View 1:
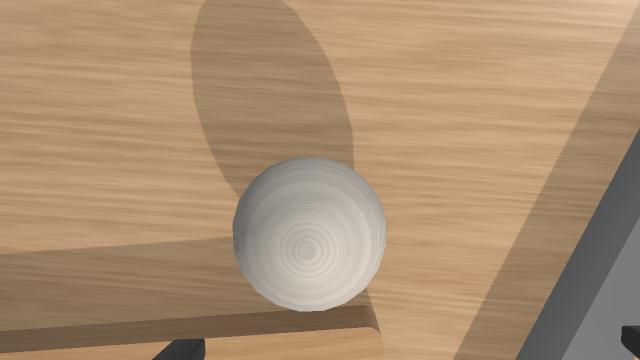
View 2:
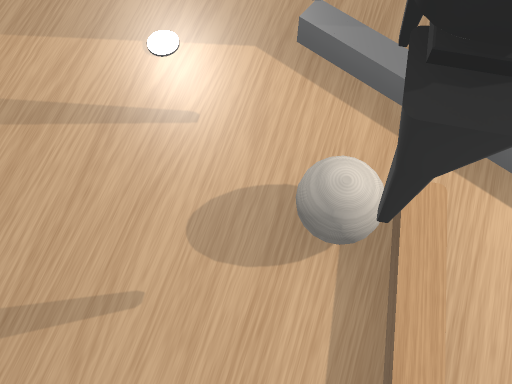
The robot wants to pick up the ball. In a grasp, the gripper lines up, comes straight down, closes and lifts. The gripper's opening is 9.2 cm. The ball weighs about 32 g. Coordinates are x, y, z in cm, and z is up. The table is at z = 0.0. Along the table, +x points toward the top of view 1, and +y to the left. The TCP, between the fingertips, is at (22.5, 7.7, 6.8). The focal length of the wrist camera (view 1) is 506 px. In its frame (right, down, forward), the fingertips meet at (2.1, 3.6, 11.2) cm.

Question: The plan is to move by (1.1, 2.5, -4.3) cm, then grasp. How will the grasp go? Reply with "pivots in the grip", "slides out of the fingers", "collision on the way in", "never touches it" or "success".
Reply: success

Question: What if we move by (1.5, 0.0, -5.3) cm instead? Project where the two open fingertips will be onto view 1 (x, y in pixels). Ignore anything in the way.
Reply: (241, 231) and (527, 222)

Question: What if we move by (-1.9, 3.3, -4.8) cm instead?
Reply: (139, 339) and (426, 331)
